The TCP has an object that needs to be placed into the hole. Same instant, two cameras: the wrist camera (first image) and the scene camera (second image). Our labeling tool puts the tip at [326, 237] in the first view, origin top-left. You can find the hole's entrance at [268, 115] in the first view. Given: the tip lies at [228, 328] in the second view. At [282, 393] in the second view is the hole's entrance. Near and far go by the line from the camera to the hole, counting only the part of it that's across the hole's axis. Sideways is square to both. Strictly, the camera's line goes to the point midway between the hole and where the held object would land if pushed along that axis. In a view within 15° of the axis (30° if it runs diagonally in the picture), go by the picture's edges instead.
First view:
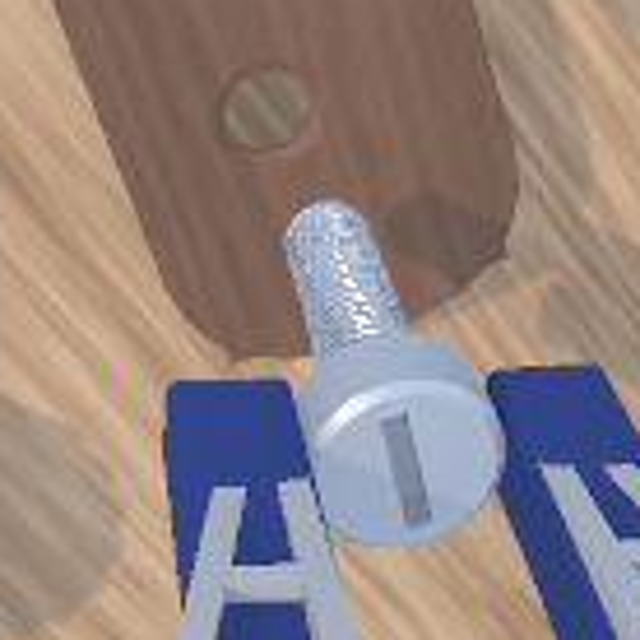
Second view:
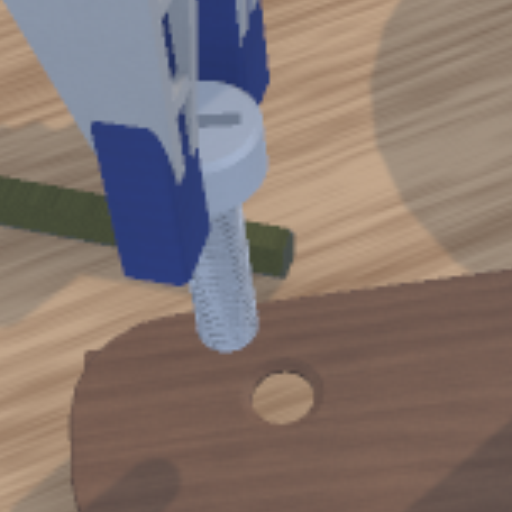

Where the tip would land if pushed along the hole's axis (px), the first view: [288, 159]

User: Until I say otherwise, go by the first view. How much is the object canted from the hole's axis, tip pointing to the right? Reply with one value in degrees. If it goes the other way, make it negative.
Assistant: 3.3
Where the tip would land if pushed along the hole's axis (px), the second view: [243, 400]
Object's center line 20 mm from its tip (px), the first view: [364, 347]
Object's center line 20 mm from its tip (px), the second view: [212, 227]
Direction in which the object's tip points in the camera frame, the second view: [0.03, 0.70, 0.72]

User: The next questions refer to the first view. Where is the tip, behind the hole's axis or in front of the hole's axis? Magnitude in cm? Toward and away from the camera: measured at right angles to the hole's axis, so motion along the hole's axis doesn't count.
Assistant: 0.55 cm behind

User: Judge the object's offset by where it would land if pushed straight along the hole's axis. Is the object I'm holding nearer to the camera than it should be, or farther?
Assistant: It's farther than it should be.
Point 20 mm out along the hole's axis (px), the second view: [268, 310]

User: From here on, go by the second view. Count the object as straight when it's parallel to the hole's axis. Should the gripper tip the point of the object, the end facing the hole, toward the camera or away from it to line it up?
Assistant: Away from it

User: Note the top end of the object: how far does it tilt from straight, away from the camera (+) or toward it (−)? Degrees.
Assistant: 3.3°
